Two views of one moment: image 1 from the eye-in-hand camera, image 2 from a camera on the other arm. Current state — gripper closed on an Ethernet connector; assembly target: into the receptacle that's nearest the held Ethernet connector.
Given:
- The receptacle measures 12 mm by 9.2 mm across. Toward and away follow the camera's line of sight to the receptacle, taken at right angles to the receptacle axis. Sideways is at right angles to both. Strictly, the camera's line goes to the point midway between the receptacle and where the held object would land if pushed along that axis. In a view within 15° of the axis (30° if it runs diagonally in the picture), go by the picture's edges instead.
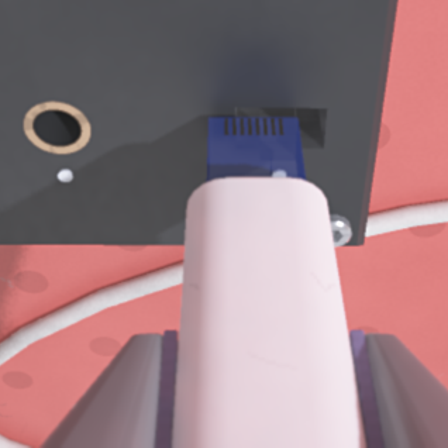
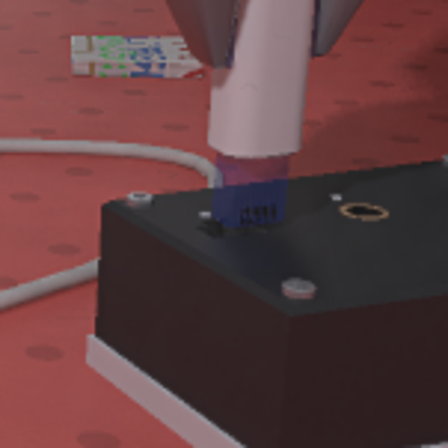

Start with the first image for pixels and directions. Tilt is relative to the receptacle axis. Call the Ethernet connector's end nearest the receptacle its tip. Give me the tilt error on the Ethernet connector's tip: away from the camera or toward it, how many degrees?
Away from the camera, 2°

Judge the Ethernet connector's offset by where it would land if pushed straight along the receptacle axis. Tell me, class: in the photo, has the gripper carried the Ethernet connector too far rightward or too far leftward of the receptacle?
It has carried it too far leftward.

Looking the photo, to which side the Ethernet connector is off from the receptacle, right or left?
Left

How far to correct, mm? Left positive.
-4 mm
